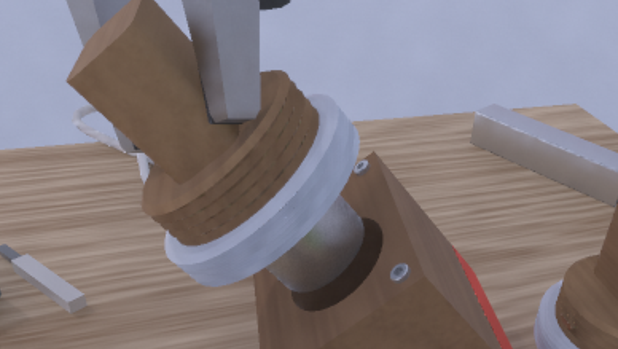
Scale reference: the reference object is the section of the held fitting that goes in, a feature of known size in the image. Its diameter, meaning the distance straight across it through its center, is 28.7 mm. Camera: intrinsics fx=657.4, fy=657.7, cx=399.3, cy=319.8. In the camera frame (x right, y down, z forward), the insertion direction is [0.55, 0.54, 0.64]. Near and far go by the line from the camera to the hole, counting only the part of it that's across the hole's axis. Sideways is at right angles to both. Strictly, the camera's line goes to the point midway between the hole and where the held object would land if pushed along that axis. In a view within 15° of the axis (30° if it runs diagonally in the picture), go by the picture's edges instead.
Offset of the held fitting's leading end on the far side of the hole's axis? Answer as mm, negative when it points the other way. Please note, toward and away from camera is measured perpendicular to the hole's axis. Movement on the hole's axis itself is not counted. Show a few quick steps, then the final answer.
Tip at (325, 253), hole at (335, 263)
Gap along the axis ≈ 2.3 mm
Pushed straight in, it lands at (330, 258)
Its miss has a component of 6.7 px away from the camera
Scale that way ≈ 1.87 px/mm
Offset = 6.7 / 1.87 = 3.6 mm
Answer: 3.6

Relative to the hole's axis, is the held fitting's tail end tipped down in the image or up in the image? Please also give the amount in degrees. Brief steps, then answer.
Tip at (325, 253)
50 mm back along its center line: (195, 122)
If it were straight, that would be at (192, 126)
The difference has a component of 5.1 px up in the image
At about 4.21 px/mm, that's 5.1 / 4.21 = 1.2 mm
Its tail end leans asin(1.2 / 50) = 1° that way, so its tip points down in the image
Answer: 1 degree up

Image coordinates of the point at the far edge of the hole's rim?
(314, 242)

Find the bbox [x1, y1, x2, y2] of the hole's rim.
[291, 217, 382, 311]

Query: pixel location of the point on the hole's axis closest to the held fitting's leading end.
(330, 258)

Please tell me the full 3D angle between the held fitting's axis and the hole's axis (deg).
2
